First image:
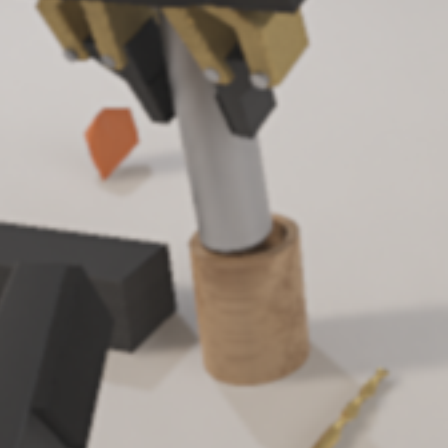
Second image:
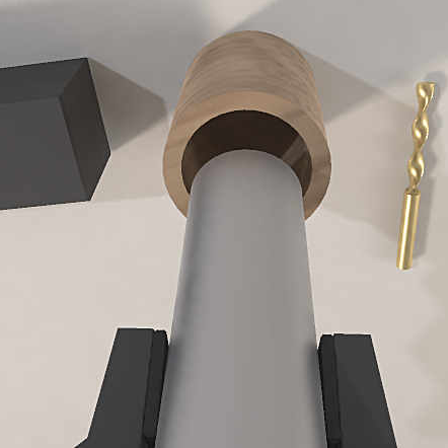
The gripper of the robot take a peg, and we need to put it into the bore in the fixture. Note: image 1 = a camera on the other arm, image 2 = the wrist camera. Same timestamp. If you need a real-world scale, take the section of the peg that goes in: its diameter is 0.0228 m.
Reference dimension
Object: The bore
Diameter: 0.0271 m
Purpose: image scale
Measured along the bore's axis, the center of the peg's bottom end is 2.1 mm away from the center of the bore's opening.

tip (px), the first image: (236, 235)
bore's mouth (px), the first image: (244, 236)
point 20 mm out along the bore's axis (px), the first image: (238, 177)
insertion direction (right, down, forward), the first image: [0.06, 0.96, 0.27]
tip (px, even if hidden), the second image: (246, 191)
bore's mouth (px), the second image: (246, 170)
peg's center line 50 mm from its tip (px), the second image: (242, 389)
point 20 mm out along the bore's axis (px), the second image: (244, 221)
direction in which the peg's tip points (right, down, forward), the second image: [0.04, -0.55, 0.83]
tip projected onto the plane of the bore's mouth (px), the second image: (246, 186)
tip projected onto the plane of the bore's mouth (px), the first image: (237, 241)
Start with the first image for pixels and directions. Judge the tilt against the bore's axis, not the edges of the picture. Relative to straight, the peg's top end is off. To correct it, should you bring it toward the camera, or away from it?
away
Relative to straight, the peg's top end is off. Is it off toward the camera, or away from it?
toward
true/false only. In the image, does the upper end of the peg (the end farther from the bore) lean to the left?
true
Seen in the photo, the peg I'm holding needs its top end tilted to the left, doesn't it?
No
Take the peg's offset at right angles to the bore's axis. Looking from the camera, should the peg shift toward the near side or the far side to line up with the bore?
Far side
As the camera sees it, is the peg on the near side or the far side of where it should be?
the near side
